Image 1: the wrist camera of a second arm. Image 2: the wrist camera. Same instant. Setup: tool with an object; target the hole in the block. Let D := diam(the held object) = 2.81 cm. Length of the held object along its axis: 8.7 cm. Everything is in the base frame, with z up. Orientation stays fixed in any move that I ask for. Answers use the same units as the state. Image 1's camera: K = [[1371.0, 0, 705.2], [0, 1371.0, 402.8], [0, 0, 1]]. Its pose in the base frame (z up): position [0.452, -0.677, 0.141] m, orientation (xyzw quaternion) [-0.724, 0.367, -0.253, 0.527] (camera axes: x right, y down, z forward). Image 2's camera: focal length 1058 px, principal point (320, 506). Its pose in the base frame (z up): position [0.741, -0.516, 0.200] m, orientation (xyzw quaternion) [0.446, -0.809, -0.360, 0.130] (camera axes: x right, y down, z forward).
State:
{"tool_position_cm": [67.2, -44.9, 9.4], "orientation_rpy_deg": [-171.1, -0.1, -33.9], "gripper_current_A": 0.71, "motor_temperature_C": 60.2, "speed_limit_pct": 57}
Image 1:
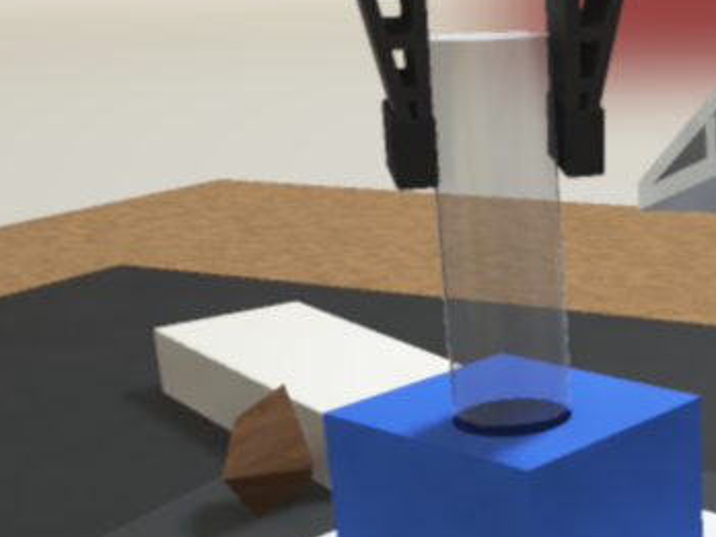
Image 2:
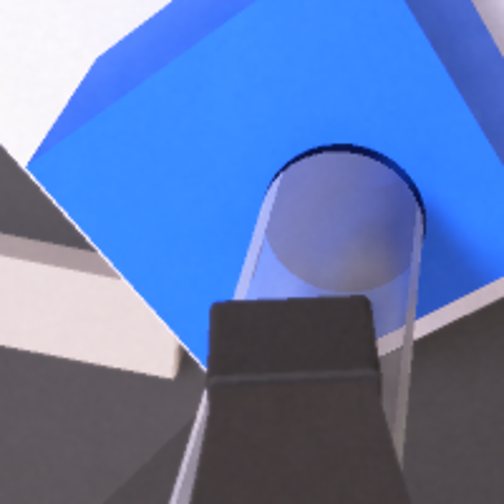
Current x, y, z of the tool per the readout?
[67.2, -44.9, 9.4]
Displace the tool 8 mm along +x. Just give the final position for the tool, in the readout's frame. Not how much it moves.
[68.0, -44.9, 9.4]
